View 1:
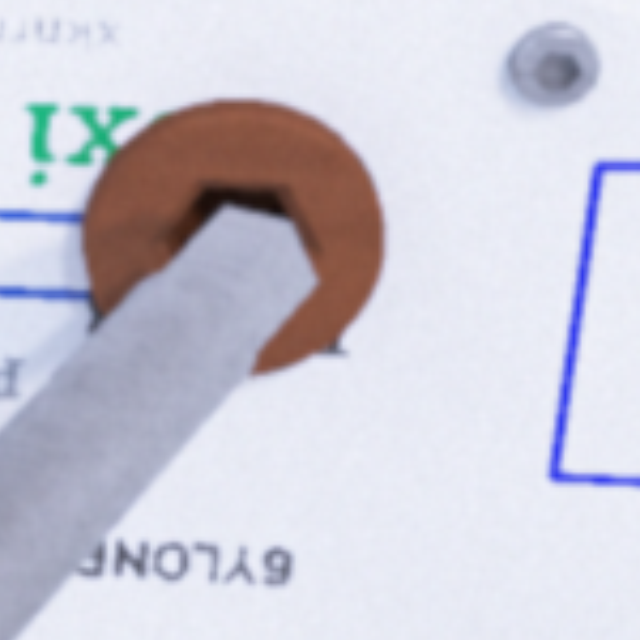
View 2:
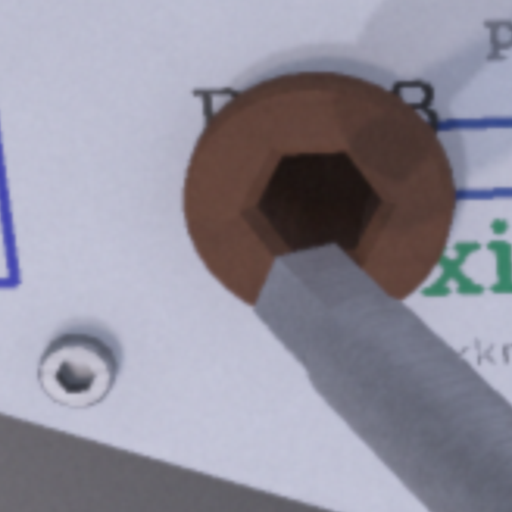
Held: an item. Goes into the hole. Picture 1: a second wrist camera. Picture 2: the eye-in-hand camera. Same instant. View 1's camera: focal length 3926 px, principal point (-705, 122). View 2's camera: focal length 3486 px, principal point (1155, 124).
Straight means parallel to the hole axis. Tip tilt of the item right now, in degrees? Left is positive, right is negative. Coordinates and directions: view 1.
-25°
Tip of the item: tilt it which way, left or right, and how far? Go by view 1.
25° to the left
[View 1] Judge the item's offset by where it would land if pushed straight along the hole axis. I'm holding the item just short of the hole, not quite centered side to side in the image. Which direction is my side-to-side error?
Rightward.
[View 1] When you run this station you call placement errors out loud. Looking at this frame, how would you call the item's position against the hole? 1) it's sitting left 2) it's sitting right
2
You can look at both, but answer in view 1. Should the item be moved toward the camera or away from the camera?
away from the camera
